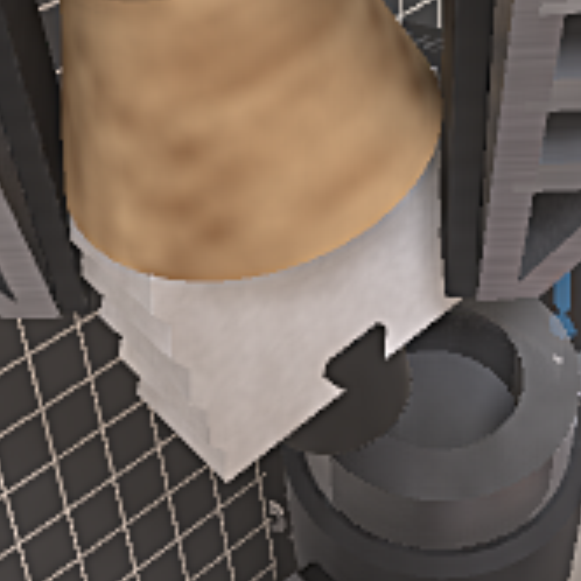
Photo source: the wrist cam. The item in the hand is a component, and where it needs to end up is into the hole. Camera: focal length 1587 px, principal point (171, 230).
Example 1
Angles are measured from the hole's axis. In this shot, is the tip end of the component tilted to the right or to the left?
It's tilted to the right.

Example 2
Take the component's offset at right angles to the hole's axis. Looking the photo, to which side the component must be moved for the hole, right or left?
Right

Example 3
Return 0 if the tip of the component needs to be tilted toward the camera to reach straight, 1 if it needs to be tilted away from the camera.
1

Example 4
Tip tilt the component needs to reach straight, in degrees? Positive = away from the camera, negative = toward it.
+7°

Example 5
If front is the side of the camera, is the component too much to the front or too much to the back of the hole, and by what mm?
Too much to the front, 3 mm.

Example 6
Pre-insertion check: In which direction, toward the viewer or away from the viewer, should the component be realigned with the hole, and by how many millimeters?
Away from the viewer, 3 mm

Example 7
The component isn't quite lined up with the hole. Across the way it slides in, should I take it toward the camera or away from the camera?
away
